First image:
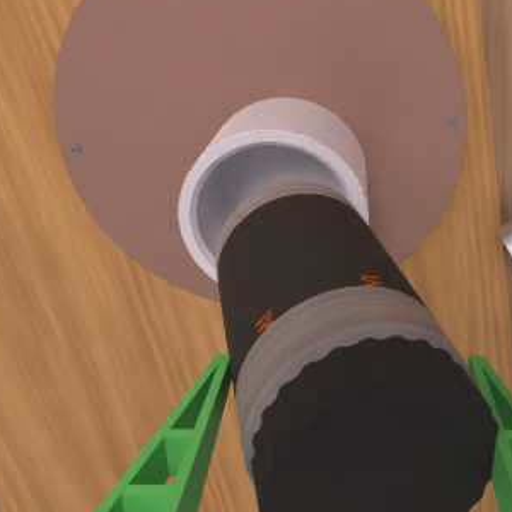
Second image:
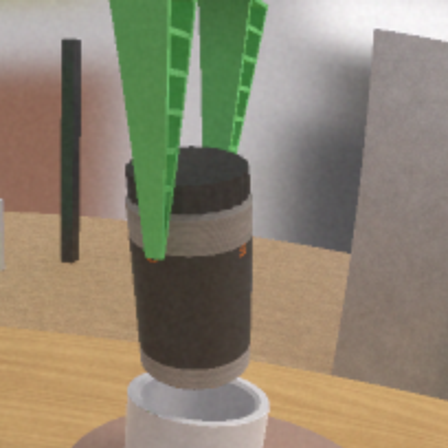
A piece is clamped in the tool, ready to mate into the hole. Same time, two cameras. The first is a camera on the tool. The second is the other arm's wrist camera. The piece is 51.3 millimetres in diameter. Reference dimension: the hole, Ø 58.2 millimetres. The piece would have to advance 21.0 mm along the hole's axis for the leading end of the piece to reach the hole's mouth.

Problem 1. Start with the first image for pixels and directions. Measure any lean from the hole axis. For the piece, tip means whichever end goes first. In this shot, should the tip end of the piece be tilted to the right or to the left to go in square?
It should be tilted to the right.
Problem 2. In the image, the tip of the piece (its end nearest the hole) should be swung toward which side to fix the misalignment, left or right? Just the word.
right
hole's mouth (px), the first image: (273, 221)
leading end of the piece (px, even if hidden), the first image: (292, 249)
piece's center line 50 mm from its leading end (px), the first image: (328, 337)
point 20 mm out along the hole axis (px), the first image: (266, 246)
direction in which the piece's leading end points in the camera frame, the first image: [-0.29, -0.34, 0.89]
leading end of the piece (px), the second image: (195, 358)
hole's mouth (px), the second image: (198, 393)
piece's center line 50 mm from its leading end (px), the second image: (192, 264)
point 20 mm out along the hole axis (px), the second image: (202, 355)
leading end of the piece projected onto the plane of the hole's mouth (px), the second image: (191, 399)
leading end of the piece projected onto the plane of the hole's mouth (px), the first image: (297, 222)
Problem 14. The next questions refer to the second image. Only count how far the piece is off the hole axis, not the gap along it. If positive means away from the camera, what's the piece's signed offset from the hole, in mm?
-8.3 mm
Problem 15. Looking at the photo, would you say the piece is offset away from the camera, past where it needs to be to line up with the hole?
No
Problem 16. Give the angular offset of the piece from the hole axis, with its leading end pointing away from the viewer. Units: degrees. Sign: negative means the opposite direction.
16
